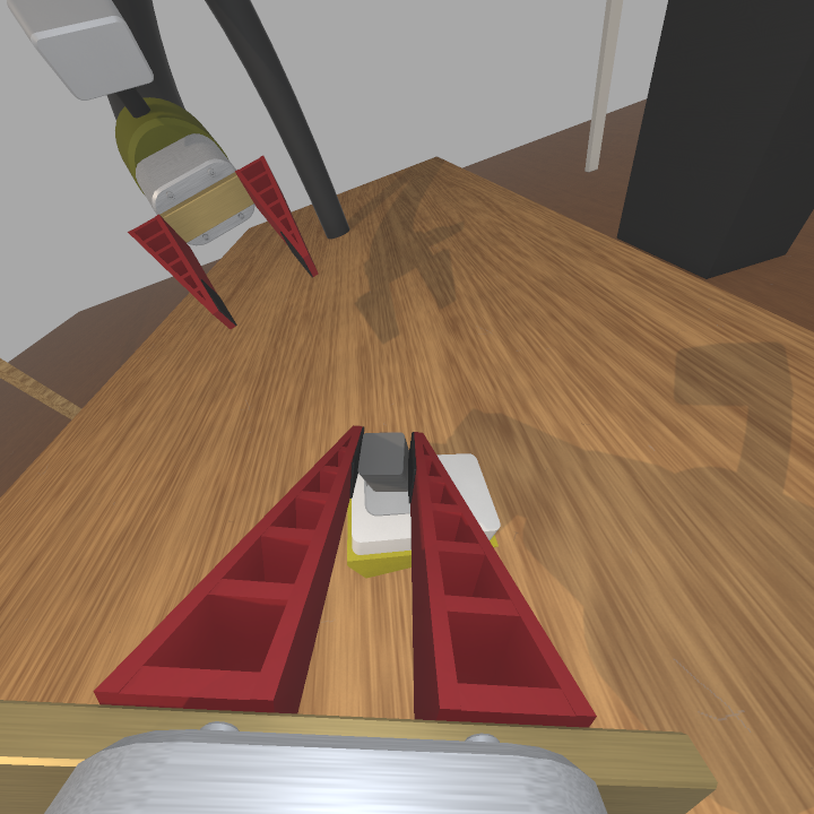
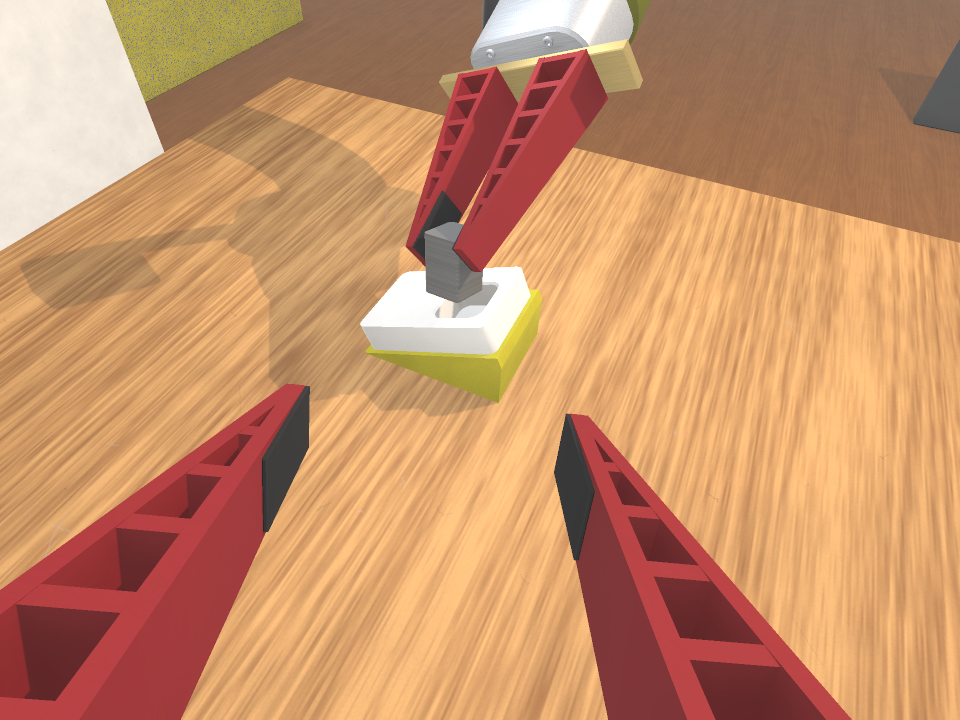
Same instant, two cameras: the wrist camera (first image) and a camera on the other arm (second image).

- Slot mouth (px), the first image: (391, 489)
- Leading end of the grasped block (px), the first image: (392, 472)
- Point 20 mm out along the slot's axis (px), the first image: (394, 468)
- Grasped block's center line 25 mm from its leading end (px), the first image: (383, 455)
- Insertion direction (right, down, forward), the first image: [-0.12, 0.71, 0.69]
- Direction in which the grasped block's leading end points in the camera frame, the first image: [0.12, 0.49, 0.86]
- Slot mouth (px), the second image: (465, 299)
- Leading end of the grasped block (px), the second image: (454, 290)
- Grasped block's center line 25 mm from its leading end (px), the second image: (454, 239)
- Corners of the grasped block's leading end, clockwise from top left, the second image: (424, 291), (451, 277), (484, 289), (457, 303)
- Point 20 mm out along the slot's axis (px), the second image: (450, 264)
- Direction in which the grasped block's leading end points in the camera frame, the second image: [-0.03, 0.85, 0.53]
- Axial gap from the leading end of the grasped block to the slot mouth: 8.9 mm
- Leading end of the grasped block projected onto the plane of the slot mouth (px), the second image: (460, 305)
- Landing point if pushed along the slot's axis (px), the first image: (390, 481)
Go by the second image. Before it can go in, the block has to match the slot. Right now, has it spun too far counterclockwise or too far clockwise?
clockwise
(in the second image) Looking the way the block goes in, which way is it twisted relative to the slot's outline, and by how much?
Clockwise, 10°
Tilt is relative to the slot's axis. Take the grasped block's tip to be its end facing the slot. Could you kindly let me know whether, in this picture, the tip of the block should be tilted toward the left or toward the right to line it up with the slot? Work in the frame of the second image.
The tip should be tilted toward the right.
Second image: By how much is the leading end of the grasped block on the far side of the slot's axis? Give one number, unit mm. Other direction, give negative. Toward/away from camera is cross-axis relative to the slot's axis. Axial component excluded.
-3.6
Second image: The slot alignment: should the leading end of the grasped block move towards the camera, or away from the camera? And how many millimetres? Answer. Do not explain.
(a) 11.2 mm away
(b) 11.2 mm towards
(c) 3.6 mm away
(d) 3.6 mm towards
c
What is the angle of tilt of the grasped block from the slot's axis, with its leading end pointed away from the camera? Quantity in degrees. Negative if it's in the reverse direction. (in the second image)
-1
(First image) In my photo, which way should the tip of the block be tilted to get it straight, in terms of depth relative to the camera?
Toward the camera
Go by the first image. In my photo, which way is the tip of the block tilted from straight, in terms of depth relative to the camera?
Away from the camera
